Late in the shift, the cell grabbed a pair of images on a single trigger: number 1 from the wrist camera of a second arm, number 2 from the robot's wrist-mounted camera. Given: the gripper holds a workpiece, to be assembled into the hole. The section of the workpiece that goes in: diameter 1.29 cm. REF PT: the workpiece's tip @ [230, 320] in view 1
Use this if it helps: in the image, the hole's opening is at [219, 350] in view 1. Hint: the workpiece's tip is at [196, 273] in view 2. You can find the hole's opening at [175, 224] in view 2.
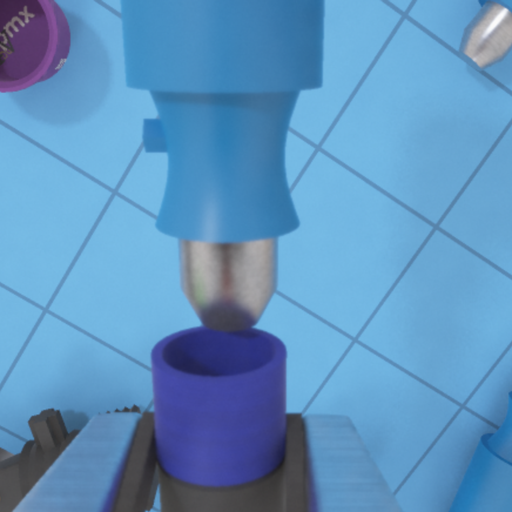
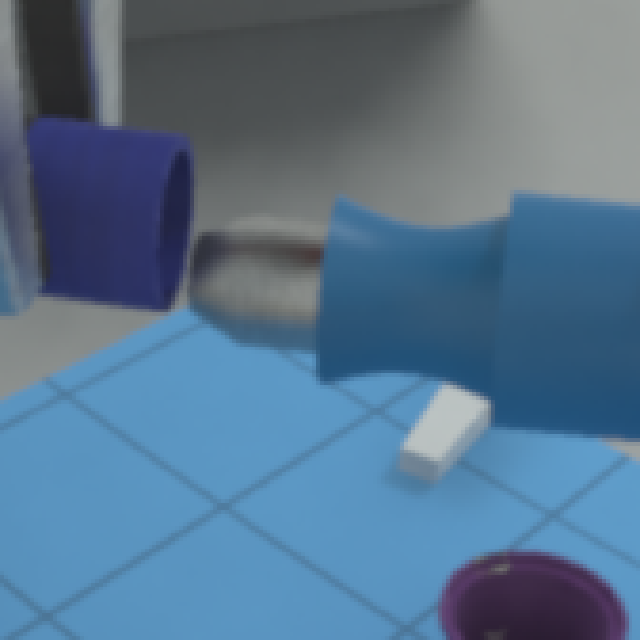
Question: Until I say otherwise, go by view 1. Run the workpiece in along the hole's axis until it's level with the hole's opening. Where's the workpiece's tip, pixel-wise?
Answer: [230, 336]
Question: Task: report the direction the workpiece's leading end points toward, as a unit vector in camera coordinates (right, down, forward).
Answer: [-0.01, 0.94, 0.35]
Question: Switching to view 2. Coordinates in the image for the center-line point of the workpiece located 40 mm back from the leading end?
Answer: [601, 319]
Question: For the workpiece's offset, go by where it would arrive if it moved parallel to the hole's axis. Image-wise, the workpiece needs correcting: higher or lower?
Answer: Higher
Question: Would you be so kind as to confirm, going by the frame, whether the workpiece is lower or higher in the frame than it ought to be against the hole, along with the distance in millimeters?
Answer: Lower, 4.5 mm
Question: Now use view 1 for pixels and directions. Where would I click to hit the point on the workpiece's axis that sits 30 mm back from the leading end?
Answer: [225, 88]
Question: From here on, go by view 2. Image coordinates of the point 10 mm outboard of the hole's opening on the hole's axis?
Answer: [274, 236]
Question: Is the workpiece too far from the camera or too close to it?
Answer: Too far from the camera, by 1.4 mm.
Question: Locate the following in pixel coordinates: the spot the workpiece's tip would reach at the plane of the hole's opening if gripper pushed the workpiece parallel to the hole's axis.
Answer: [173, 270]
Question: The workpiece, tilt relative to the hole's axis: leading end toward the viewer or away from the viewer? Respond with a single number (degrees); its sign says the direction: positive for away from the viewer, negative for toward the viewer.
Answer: 0
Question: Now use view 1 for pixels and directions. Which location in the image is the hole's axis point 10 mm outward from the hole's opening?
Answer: [217, 277]
